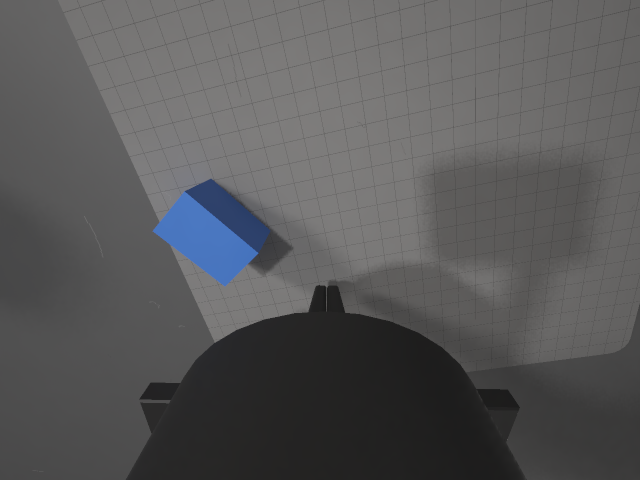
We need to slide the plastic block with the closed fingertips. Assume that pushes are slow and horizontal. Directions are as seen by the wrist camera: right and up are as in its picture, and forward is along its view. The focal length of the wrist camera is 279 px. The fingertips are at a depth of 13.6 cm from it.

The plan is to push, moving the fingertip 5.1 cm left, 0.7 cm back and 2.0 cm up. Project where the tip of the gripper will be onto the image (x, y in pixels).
(216, 251)

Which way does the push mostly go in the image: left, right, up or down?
left

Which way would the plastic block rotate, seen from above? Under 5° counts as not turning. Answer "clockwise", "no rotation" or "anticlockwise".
clockwise
